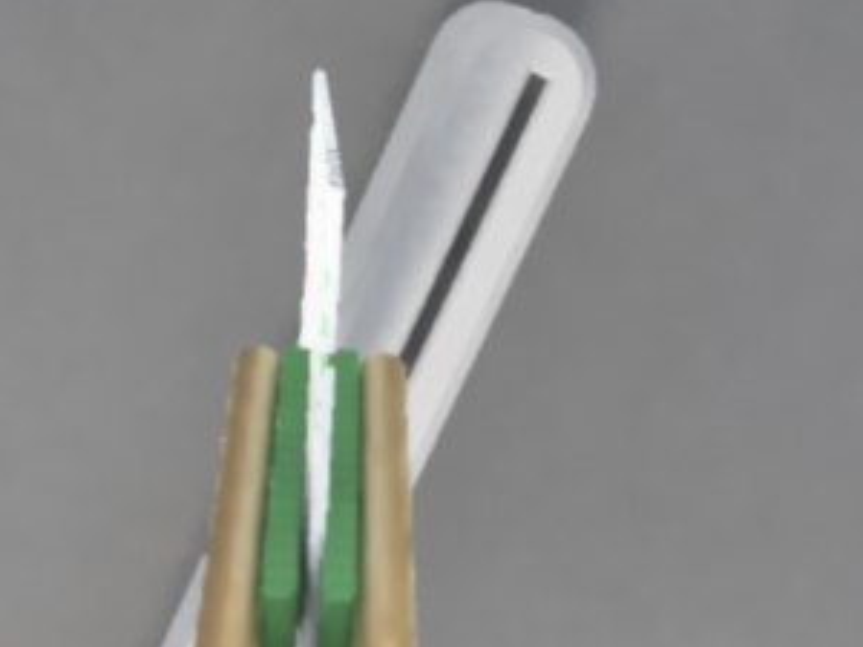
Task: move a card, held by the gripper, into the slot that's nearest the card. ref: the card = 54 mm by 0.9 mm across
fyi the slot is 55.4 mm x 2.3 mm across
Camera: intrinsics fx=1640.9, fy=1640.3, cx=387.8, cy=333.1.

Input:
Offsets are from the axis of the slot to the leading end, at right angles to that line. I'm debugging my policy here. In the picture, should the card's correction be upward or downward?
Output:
Upward
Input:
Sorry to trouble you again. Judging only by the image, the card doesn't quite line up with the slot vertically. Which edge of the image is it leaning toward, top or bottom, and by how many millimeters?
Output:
Bottom, 0.8 mm
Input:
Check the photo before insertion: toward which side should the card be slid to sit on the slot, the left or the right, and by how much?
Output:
The right, 15.4 mm
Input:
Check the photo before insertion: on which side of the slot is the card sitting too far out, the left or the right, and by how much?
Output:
The left, 15.4 mm
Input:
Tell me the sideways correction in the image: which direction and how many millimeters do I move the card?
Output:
Right, 15.4 mm
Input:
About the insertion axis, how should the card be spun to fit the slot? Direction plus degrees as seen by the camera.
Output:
CW 21°
